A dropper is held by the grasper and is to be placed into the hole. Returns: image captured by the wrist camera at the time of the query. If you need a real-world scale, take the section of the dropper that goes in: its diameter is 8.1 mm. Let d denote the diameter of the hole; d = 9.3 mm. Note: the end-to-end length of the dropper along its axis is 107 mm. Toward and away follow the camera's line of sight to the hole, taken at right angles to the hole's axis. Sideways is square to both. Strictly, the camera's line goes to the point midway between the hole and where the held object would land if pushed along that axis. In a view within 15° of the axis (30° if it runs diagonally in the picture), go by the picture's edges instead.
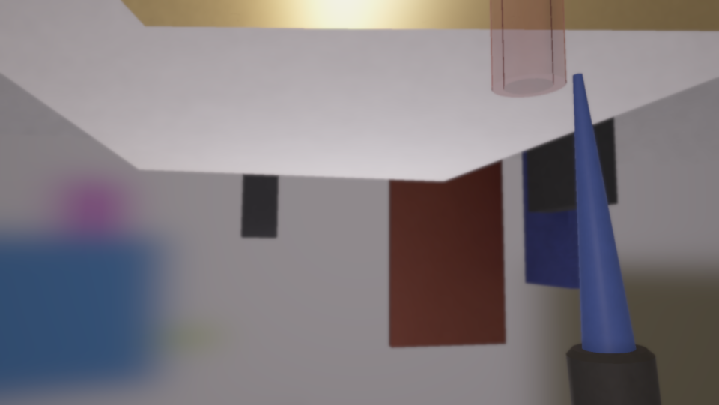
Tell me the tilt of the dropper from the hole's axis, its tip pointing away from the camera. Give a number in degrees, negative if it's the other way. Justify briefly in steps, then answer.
Tip at (577, 74)
50 mm back along its center line: (610, 368)
If it were straight, that would be at (588, 369)
The difference has a component of 2.0 px away from the camera
At about 1.38 px/mm, that's 2.0 / 1.38 = 1.4 mm
Its back end leans asin(1.4 / 50) = 2° that way, so its tip points towards the camera
Answer: -2

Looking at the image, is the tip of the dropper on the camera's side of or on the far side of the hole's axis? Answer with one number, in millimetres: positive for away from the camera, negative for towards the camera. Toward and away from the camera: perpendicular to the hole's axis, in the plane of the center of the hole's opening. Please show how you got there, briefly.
Tip at (577, 74), hole at (528, 86)
Gap along the axis ≈ 1.2 mm
Pushed straight in, it lands at (577, 68)
Its miss has a component of 12.5 px towards the camera
Scale that way ≈ 1.77 px/mm
Offset = 12.5 / 1.77 = 7.1 mm
Answer: -7.1

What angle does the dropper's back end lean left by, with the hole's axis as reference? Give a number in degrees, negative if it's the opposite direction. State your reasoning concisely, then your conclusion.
Tip at (577, 74)
50 mm back along its center line: (610, 368)
If it were straight, that would be at (588, 369)
The difference has a component of 22.9 px right
At about 6.73 px/mm, that's 22.9 / 6.73 = 3.4 mm
Its back end leans asin(3.4 / 50) = 4° that way, so its tip points left
Answer: -4

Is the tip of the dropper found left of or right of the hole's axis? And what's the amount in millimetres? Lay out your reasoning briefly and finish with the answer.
Tip at (577, 74), hole at (528, 86)
Gap along the axis ≈ 1.2 mm
Pushed straight in, it lands at (577, 68)
Its miss has a component of 49.6 px right
Scale that way ≈ 5.83 px/mm
Offset = 49.6 / 5.83 = 8.5 mm
Answer: Right, 8.5 mm
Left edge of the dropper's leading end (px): (572, 75)
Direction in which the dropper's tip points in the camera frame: [-0.07, -0.99, 0.10]
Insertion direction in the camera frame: [0.01, -0.99, 0.10]
